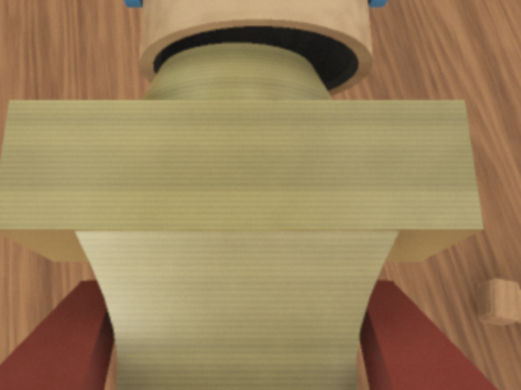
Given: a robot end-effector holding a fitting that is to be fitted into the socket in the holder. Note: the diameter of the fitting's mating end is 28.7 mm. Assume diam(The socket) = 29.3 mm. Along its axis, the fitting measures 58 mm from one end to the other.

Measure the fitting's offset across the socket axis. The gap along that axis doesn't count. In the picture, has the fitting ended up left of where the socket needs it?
Yes
